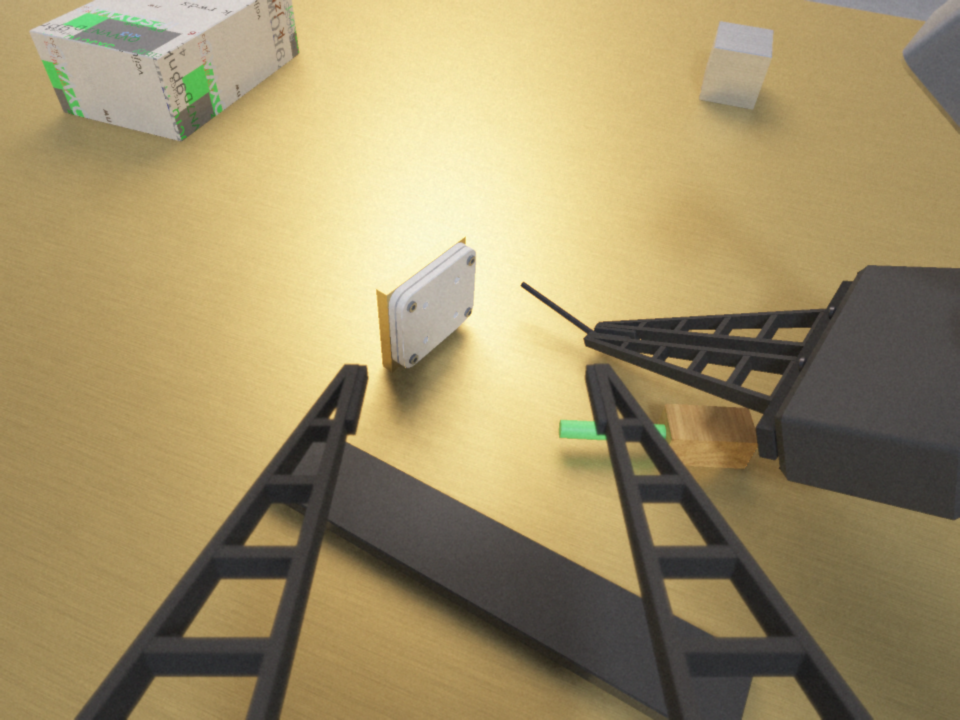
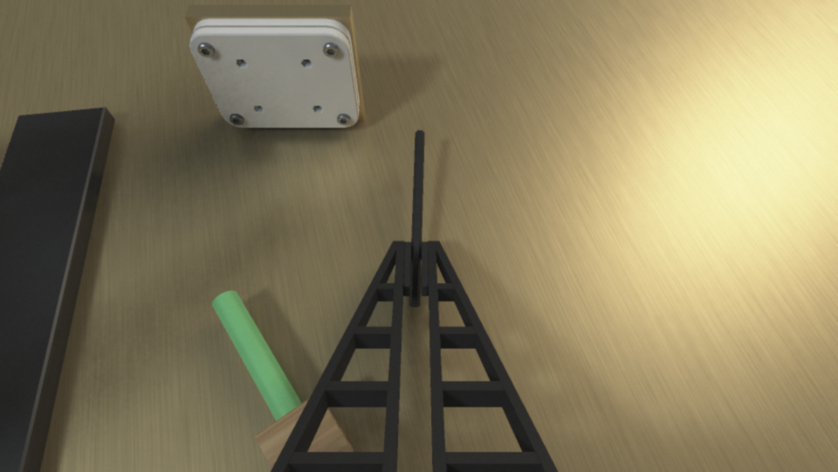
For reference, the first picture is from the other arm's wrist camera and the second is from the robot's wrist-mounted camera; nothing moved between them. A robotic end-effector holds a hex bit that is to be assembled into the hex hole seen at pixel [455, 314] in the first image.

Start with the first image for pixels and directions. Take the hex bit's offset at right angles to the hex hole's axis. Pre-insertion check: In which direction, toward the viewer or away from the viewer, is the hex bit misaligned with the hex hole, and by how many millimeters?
Away from the viewer, 24.3 mm
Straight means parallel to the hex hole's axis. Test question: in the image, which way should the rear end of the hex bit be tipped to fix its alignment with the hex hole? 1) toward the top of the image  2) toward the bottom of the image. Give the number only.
1
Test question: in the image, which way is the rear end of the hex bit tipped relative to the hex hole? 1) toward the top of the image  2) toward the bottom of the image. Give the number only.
2
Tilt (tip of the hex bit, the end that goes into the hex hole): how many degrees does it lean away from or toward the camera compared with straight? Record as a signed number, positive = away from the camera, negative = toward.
-6°
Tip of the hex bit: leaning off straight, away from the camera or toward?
Toward
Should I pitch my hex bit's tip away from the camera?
Yes.
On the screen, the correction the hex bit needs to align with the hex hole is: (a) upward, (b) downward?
(b) downward
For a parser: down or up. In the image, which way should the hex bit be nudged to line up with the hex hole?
down
